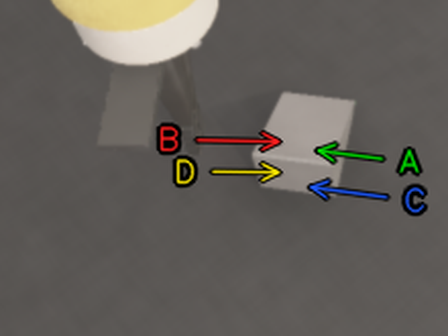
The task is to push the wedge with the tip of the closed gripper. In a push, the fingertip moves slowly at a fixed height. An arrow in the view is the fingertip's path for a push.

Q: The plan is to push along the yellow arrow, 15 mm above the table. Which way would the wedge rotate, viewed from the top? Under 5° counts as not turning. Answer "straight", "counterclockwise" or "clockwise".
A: counterclockwise
